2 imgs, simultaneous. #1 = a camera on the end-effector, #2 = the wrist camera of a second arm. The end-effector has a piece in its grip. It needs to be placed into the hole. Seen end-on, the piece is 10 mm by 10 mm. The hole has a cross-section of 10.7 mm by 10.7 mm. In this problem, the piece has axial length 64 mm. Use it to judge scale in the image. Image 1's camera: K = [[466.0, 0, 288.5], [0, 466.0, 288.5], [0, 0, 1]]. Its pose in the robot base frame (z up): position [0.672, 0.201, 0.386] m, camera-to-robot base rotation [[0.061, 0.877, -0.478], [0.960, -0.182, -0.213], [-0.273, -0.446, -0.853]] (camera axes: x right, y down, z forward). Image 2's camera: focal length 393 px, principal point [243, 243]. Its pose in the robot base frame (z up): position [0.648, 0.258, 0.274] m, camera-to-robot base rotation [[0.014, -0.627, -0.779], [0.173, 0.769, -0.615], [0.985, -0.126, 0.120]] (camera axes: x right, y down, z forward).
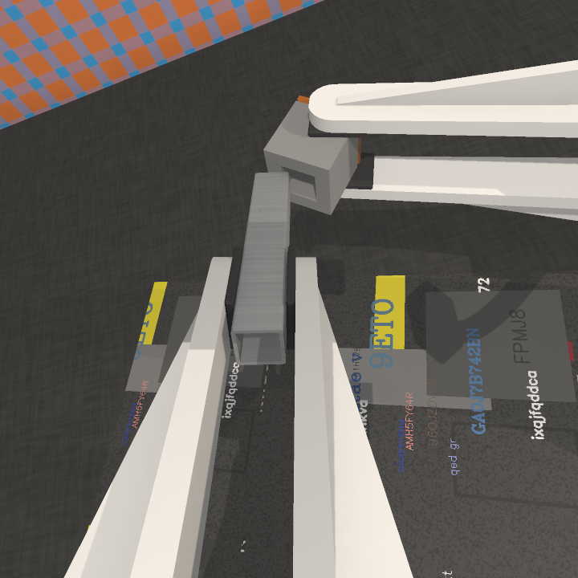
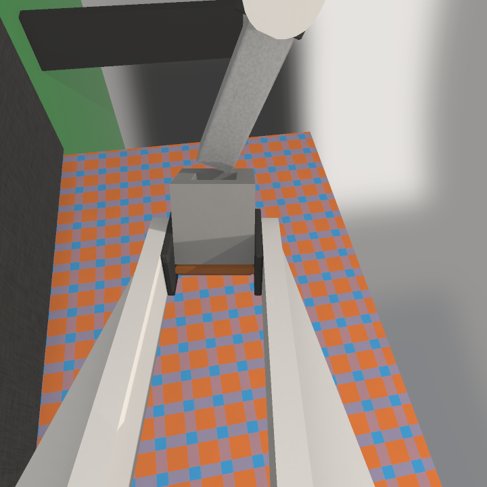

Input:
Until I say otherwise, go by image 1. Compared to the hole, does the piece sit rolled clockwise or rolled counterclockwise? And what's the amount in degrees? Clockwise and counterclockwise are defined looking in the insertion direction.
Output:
Counterclockwise, 3 degrees
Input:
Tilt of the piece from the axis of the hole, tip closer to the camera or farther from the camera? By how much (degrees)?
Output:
Farther, 32 degrees
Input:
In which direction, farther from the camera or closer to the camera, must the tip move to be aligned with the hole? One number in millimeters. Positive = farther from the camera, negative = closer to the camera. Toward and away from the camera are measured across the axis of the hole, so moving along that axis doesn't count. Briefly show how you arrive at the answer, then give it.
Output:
Image 1: tip at [273, 187], hole at [298, 184]
Image 2: tip at [215, 156], hole at [215, 175]
Let g be the gap along the axis, d the offset away from image 1's camera, and s the offset to the right in image 1
s ≈ -5.9 mm
In image 1 it looks 4.9 mm out along the axis: 0.84 g + 0.55 d + 0.01 s = 4.9
In image 2 it looks 0.3 mm across the axis (right is positive): -0.87 d - 0.49 s = 0.3
Solving: g = 4.0 mm, d = 3.0 mm
Answer: -3.0
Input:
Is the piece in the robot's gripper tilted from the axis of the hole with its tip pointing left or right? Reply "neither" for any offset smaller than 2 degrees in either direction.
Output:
Left
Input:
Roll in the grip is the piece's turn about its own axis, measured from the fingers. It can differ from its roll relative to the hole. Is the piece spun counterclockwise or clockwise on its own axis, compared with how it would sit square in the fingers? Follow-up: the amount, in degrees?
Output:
Counterclockwise, 3 degrees
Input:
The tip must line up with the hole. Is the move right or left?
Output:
Right
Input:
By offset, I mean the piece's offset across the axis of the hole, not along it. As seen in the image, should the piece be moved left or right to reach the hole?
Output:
Right
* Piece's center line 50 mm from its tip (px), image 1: [263, 300]
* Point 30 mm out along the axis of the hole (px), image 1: [250, 264]
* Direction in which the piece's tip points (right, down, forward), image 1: [0.02, -0.65, 0.76]
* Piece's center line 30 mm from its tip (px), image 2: [259, 52]
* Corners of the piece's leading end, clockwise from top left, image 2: [200, 139], [234, 151], [231, 173], [196, 161]
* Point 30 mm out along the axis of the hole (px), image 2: [211, 48]
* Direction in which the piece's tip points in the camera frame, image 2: [-0.37, 0.61, 0.70]
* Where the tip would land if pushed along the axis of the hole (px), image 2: [216, 170]
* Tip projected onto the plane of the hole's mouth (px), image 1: [279, 177]
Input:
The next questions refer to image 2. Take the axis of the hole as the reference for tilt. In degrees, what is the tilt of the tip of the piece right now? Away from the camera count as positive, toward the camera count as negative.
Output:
+29°
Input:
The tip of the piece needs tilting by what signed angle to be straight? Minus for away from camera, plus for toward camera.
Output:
+29°
